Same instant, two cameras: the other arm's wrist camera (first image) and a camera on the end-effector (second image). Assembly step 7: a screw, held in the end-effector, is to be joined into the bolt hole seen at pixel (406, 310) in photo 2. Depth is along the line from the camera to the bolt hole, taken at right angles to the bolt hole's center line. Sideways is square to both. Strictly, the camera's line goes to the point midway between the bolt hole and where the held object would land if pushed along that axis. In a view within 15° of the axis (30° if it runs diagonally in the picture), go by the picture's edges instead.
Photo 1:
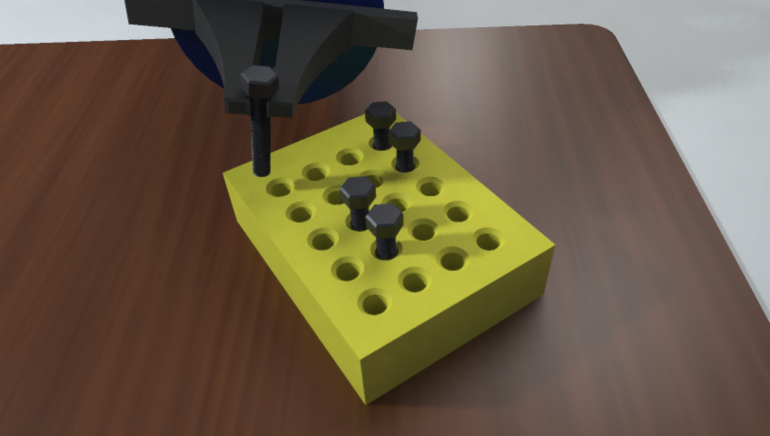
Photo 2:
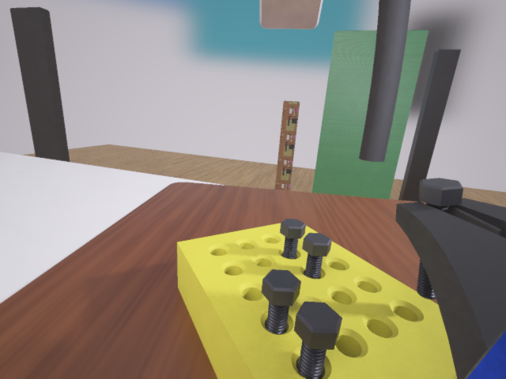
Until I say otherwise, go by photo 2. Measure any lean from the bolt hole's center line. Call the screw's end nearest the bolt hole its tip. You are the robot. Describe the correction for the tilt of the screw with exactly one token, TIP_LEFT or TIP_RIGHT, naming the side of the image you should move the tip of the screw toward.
TIP_LEFT

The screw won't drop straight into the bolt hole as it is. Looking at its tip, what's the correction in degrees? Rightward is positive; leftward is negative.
-7.3°

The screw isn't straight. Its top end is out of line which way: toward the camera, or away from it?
toward

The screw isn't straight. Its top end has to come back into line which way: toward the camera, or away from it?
away

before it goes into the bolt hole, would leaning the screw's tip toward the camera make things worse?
no

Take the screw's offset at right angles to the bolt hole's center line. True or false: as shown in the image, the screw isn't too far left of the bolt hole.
True

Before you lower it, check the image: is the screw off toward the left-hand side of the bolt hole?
No
